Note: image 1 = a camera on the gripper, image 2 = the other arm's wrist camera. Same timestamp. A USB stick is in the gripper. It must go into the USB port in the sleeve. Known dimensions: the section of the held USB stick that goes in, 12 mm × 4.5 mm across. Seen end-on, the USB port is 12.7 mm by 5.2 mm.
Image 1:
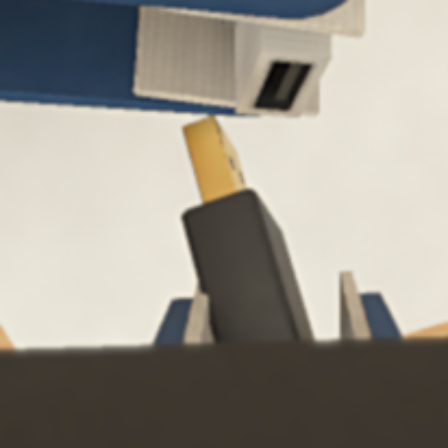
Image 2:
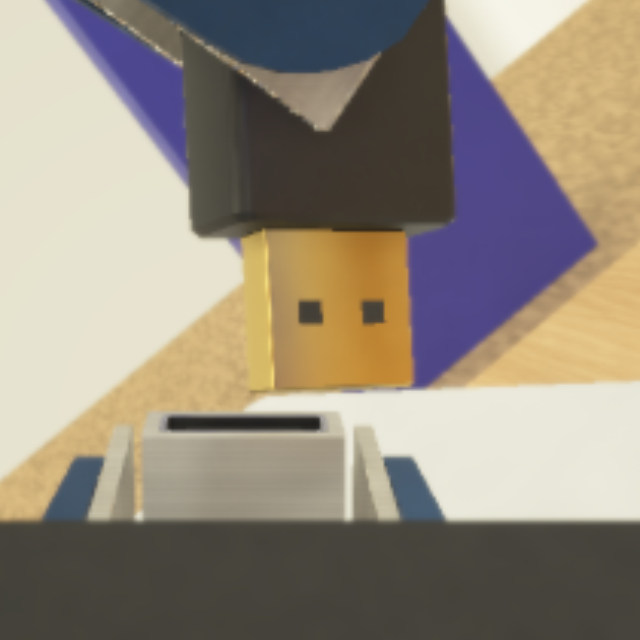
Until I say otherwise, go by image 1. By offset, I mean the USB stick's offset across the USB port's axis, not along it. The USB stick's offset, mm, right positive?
-9 mm
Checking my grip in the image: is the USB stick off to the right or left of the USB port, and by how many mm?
Left, 9 mm
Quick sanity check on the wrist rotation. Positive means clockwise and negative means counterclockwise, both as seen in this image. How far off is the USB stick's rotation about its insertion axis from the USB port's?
-25°
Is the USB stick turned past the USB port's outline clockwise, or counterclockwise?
counterclockwise
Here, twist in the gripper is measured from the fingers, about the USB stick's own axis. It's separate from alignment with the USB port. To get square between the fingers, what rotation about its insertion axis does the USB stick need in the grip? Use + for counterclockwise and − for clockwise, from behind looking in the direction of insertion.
-11°
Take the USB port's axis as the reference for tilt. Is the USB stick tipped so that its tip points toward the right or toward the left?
Its tip points toward the left.
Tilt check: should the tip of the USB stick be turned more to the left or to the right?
right
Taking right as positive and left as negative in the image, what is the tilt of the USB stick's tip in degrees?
-14°
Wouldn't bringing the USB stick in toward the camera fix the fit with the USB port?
Yes
